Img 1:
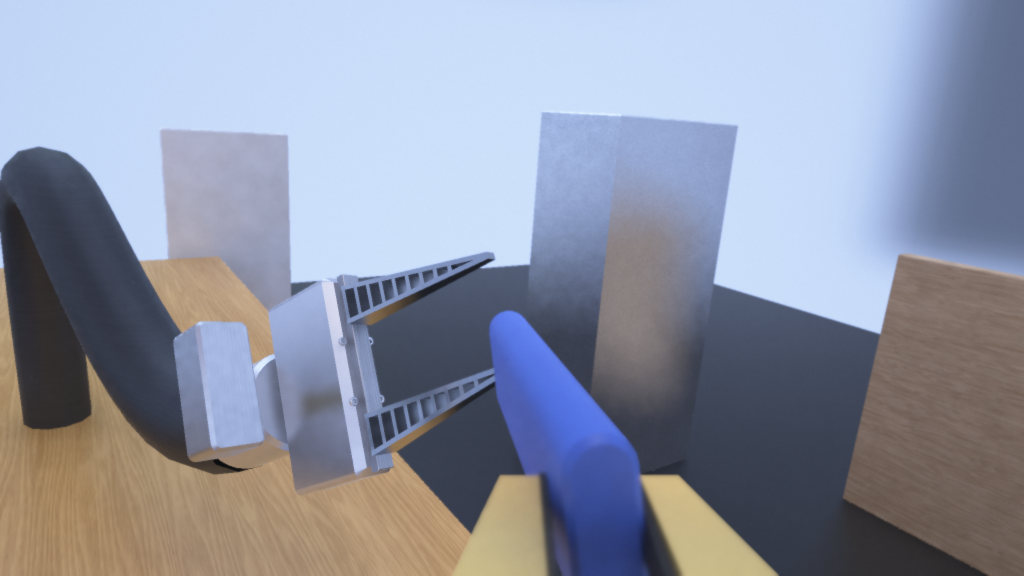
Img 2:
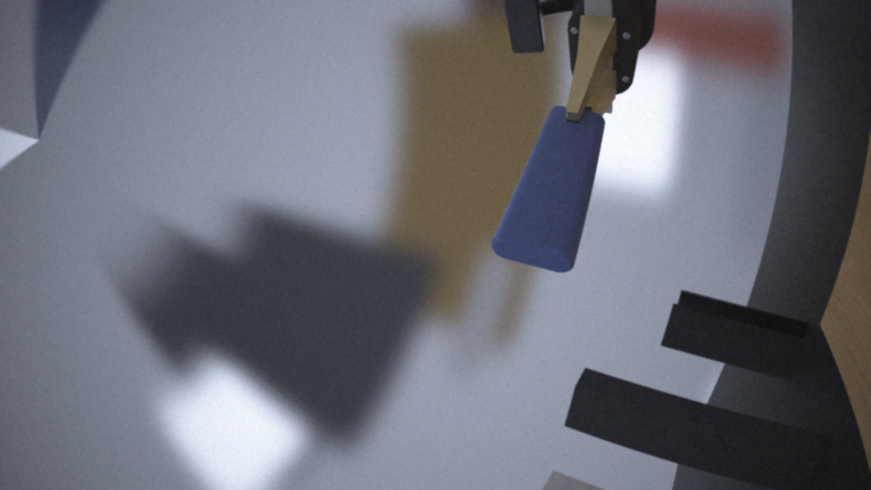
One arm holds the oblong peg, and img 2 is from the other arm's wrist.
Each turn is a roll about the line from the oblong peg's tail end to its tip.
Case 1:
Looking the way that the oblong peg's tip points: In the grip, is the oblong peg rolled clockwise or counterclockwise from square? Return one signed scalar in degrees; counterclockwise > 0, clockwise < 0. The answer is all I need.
+6
